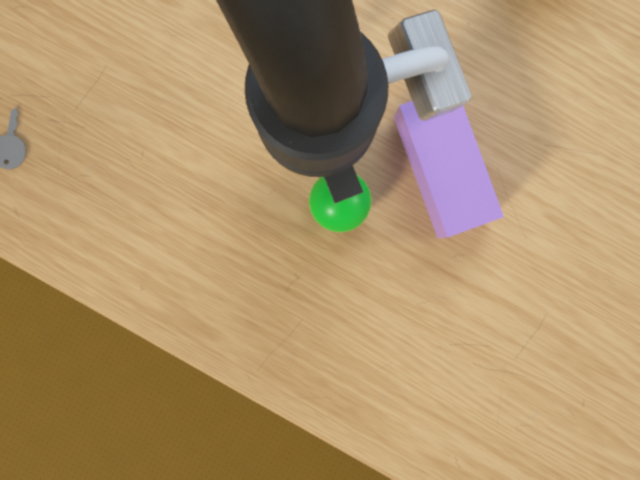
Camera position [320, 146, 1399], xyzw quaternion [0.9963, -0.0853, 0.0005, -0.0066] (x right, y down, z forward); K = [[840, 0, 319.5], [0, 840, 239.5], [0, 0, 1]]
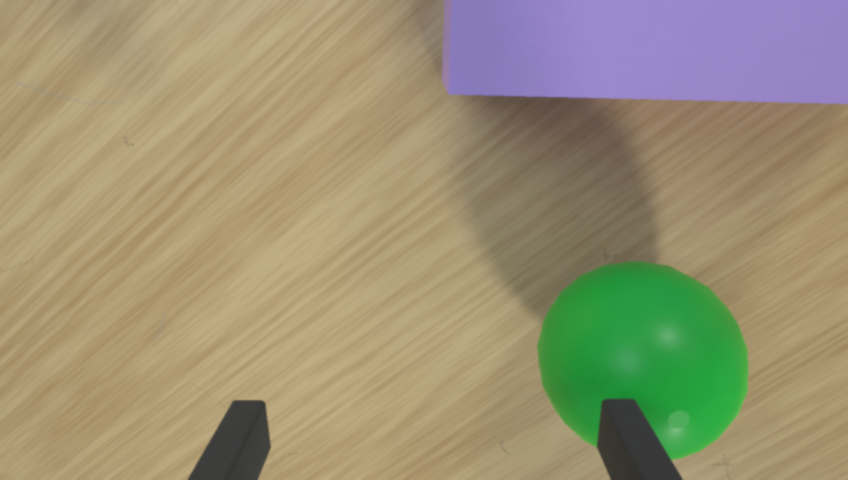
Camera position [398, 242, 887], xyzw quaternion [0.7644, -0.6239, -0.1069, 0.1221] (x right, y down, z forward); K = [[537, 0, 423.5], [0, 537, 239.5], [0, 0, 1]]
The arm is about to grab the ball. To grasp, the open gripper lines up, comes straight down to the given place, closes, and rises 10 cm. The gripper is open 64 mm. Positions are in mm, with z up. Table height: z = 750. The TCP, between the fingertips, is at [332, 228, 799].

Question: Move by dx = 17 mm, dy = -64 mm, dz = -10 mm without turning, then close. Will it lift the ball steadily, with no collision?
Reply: No

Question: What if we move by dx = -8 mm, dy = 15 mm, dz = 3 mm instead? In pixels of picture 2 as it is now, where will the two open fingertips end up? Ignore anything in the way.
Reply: [185, 455] and [515, 454]

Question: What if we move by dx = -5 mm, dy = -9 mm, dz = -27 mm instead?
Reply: [335, 373] and [595, 372]

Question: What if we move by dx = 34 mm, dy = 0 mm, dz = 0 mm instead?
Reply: [290, 265] and [654, 262]

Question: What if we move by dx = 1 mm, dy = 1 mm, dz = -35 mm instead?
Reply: [303, 329] and [553, 328]

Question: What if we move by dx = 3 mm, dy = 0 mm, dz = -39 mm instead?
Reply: [313, 315] and [556, 314]

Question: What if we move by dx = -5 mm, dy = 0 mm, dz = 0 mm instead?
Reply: [267, 444] and [588, 443]
